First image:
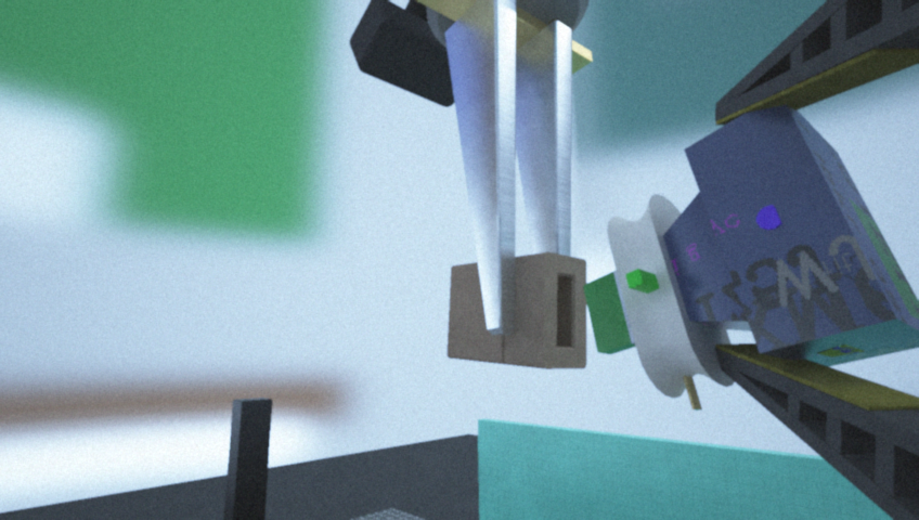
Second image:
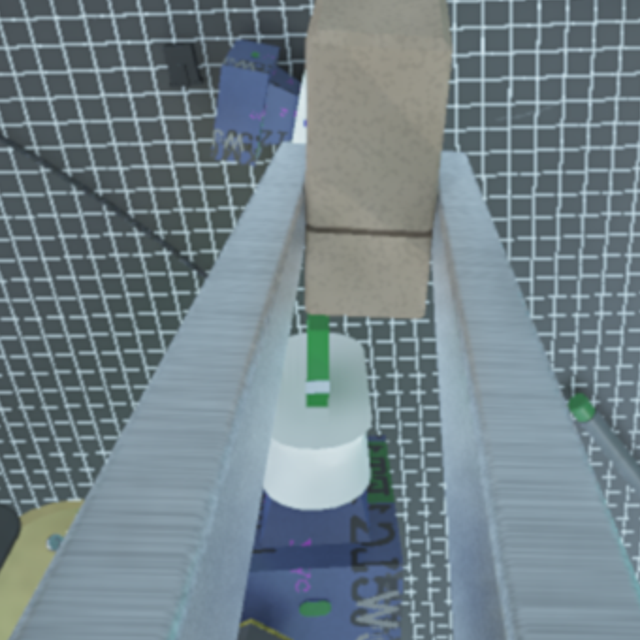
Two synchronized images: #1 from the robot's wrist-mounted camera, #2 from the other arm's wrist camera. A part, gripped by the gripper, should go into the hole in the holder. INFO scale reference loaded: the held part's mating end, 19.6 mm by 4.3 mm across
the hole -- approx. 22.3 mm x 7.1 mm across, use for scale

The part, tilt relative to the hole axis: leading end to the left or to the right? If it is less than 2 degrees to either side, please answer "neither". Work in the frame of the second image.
neither
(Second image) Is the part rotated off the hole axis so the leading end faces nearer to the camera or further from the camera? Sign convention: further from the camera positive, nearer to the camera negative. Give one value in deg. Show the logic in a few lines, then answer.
Leading end at [318, 310]
50 mm back along its center line: [315, 527]
If it were straight, that would be at [315, 473]
The difference has a component of 61.1 px nearer to the camera
At about 3.91 px/mm, that's 61.1 / 3.91 = 15.6 mm
Its tail end leans asin(15.6 / 50) = 18° that way, so its leading end points further from the camera
Final answer: 18
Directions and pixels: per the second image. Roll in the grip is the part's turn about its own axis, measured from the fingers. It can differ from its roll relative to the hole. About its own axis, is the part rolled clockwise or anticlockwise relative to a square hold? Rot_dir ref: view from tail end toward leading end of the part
Clockwise
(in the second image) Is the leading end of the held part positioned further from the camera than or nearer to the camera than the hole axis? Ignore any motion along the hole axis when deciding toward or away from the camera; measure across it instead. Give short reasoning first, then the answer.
The second image: leading end at [318, 310], hole at [368, 251]
The first image: leading end at [594, 319], hole at [566, 311]
Let g be the gap along the axis, d the offset away from the second image's camera, and s the offset to the right in the second image
s ≈ -9.1 mm
In the second image it looks 12.2 mm out along the axis: 0.79 g - 0.61 d - 0.02 s = 12.2
In the first image it looks 2.4 mm across the axis (down is positive): 0.99 d + 0.11 s = 2.4
Solving: g = 17.9 mm, d = 3.4 mm
Final answer: Further
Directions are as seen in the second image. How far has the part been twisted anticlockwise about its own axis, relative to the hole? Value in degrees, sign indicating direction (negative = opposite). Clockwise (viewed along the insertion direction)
-5
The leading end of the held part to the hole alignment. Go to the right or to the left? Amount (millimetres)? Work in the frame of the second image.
Right, 9.1 mm
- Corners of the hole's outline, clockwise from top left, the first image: [559, 274], [573, 277], [573, 347], [558, 347]
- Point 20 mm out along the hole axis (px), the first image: [621, 310]
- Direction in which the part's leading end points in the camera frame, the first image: [-0.61, 0.40, 0.68]
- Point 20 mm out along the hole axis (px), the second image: [363, 331]
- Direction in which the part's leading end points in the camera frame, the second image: [0.04, -0.97, -0.23]
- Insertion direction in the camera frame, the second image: [0.08, -0.85, -0.52]
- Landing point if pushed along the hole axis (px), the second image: [319, 239]
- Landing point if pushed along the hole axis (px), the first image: [545, 319]
